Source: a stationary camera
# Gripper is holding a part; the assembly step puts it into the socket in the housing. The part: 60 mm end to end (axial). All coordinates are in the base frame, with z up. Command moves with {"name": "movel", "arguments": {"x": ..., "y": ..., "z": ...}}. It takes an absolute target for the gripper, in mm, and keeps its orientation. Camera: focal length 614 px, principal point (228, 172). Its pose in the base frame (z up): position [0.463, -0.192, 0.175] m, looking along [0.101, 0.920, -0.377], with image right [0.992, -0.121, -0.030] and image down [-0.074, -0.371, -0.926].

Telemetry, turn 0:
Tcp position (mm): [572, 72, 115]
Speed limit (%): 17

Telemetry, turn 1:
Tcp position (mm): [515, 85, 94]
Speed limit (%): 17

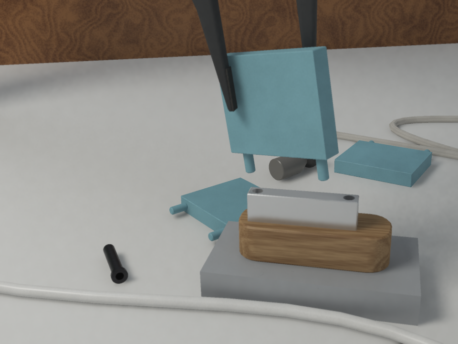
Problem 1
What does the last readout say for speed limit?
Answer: 17%

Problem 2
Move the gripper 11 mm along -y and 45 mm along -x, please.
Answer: {"name": "movel", "arguments": {"x": 470, "y": 74, "z": 94}}

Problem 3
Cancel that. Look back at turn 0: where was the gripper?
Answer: [572, 72, 115]

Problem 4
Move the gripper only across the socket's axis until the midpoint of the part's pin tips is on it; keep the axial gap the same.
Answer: {"name": "movel", "arguments": {"x": 523, "y": 82, "z": 94}}
